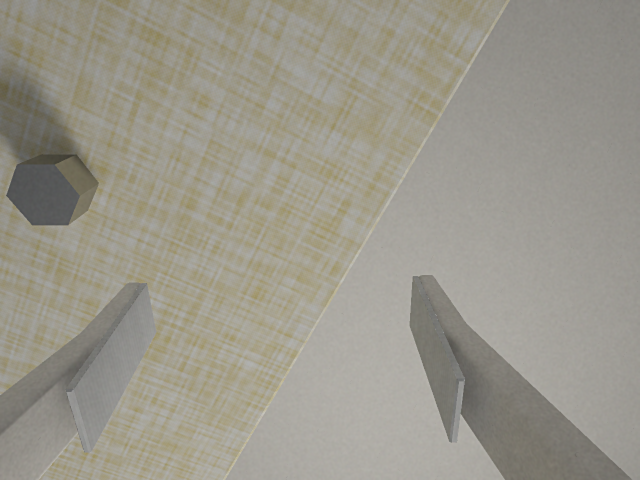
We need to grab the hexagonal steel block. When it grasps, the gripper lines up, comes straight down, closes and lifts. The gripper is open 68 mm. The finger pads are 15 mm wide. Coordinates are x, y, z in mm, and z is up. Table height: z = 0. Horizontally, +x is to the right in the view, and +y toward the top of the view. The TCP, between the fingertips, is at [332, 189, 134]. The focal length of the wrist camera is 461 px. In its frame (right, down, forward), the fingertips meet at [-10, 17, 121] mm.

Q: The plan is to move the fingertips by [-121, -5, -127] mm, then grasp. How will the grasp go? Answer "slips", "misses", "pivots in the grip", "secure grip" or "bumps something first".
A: secure grip
